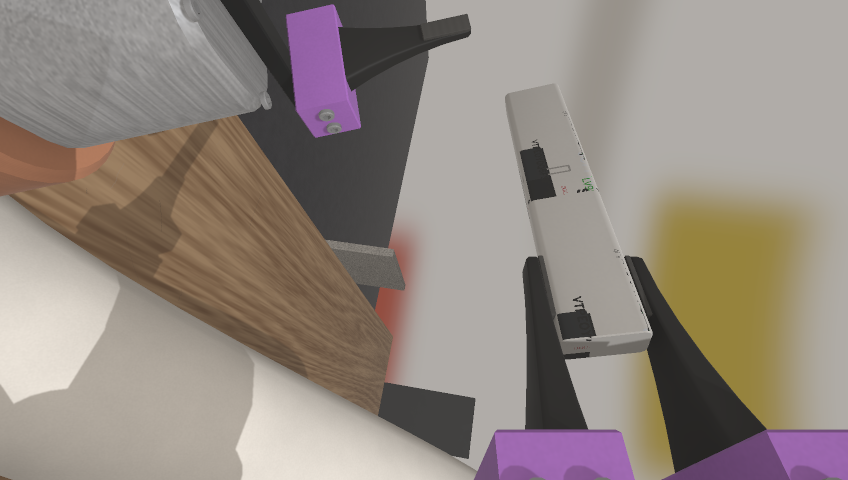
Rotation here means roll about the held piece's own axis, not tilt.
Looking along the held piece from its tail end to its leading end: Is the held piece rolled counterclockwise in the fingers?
yes
